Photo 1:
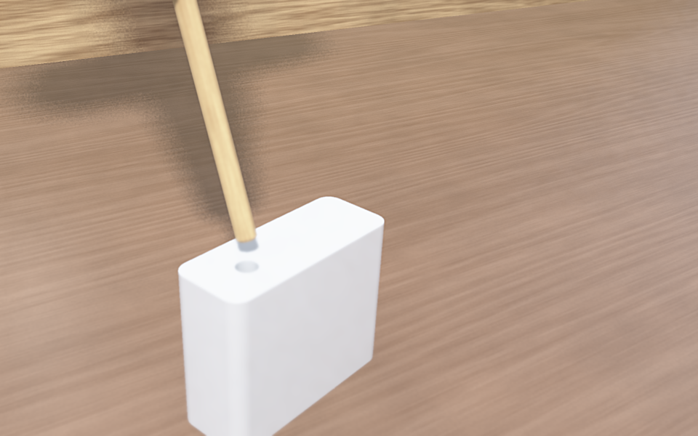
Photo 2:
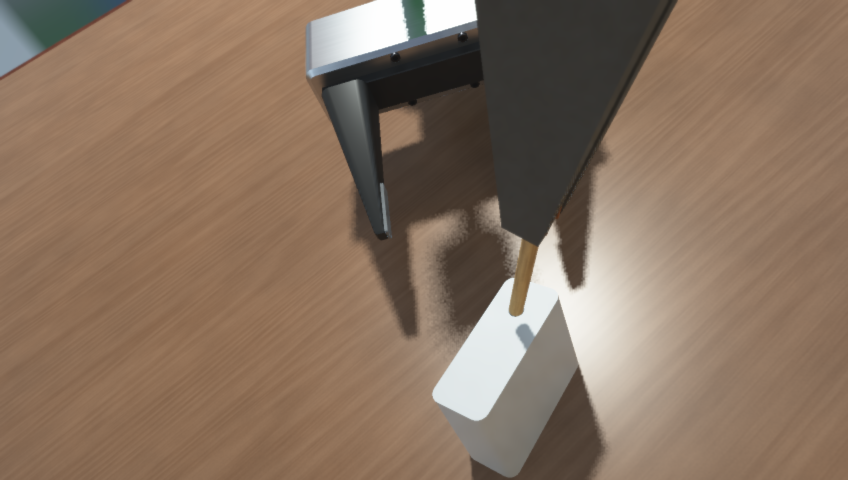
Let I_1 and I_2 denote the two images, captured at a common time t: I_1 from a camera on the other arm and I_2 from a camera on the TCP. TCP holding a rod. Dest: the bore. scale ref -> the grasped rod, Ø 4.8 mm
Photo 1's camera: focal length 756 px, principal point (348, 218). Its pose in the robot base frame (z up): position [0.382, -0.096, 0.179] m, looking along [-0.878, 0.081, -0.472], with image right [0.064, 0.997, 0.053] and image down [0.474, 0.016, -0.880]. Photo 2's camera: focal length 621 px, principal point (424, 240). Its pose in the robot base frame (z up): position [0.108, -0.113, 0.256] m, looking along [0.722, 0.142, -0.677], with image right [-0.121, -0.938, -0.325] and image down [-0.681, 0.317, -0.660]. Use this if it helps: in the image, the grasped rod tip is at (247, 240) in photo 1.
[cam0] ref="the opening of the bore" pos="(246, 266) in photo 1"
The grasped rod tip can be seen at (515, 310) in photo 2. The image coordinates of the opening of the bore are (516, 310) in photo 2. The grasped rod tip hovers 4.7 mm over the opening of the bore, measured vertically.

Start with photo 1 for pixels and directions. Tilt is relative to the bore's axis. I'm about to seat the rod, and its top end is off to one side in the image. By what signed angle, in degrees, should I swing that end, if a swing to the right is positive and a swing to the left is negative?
13.5°
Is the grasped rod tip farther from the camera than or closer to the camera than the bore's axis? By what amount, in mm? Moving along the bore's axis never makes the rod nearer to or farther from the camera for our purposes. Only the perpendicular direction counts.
farther, 3.7 mm
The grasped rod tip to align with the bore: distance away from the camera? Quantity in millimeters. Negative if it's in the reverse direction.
-3.7
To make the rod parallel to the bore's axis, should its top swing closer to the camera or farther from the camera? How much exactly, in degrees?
closer, 16.7°
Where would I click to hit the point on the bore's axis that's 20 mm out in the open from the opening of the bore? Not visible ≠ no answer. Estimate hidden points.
(245, 185)
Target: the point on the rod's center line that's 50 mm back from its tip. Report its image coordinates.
(188, 14)
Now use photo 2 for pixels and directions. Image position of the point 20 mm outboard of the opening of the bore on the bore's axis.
(501, 272)
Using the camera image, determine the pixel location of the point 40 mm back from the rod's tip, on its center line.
(529, 248)
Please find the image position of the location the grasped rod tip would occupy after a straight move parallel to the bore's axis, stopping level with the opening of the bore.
(518, 318)
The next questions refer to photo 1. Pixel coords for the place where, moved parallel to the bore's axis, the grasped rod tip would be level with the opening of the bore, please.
(247, 258)
